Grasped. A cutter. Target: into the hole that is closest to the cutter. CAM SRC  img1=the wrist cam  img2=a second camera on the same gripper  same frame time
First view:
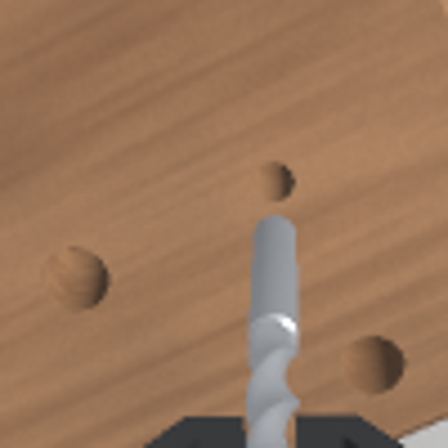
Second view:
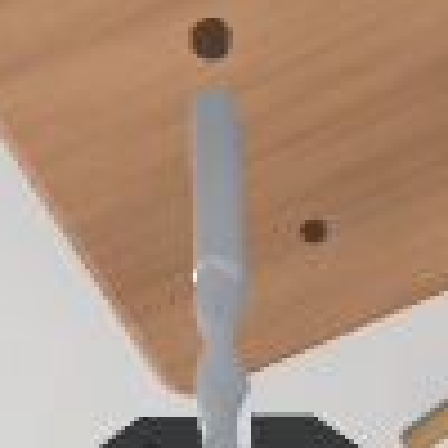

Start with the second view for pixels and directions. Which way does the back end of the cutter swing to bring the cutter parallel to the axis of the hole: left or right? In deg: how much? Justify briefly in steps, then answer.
Leading end at [212, 103]
30 mm back along its center line: [219, 288]
If it were straight, that would be at [216, 263]
The difference has a component of 2.5 px right
At about 11.85 px/mm, that's 2.5 / 11.85 = 0.2 mm
Its back end leans asin(0.2 / 30) = 0° that way
Answer: 0°
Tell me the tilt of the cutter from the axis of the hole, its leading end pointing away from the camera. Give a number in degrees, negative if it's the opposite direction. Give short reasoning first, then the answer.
If it were straight, the cutter would be seen about 26° from end-on
It's seen about 30° from end-on
Its back end leans 30 - 26 = 4° farther from the camera, so its leading end points closer to the camera
Answer: -4
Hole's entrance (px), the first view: [273, 182]
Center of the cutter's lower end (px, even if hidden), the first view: [274, 235]
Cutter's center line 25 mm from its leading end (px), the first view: [273, 323]
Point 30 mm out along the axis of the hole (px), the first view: [275, 297]
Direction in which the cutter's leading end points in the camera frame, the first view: [0.00, -0.49, 0.87]
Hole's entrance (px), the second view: [211, 39]
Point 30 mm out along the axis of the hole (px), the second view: [214, 177]
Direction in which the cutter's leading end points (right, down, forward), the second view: [-0.03, -0.72, 0.69]
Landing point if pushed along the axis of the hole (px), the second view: [211, 39]
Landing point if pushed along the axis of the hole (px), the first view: [274, 182]
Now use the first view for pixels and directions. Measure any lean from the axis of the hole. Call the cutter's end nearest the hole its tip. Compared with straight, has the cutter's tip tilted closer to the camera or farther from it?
Farther from the camera.
